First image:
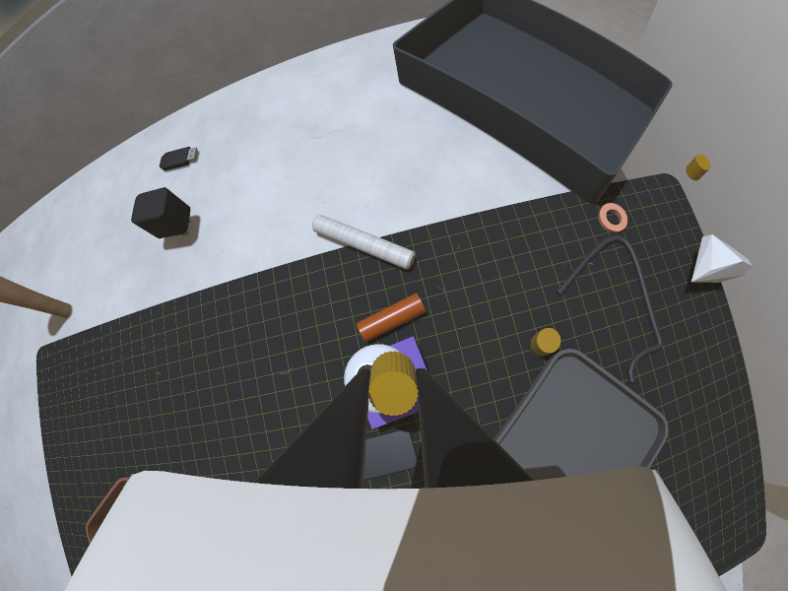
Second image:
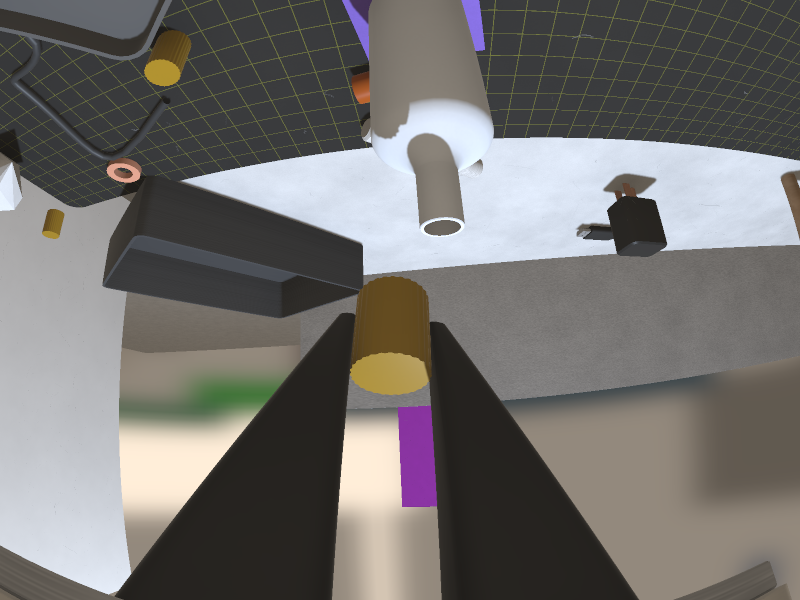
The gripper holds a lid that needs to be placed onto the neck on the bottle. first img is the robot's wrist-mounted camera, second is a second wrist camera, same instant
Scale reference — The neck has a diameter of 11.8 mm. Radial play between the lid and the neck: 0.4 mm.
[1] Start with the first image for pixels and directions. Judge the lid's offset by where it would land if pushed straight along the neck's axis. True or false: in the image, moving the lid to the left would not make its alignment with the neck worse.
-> True
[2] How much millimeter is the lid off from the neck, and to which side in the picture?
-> 14 mm to the right
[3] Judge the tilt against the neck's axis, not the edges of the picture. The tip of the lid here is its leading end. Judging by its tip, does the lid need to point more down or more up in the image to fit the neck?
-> down
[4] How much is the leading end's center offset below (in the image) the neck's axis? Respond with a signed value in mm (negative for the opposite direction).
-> 0
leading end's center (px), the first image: (393, 371)
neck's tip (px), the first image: (367, 375)
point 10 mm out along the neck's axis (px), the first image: (363, 374)
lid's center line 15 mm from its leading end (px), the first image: (393, 387)
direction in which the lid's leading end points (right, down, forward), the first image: [0.01, -0.22, 0.98]
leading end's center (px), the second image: (392, 301)
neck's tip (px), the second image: (442, 228)
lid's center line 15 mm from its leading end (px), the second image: (391, 353)
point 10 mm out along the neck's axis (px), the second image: (445, 264)
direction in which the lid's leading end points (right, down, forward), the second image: [0.02, -0.76, 0.65]
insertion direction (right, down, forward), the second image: [-0.04, -0.97, 0.24]
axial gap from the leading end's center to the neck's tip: 19 mm
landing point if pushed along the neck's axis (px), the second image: (389, 227)
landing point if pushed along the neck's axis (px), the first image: (398, 374)
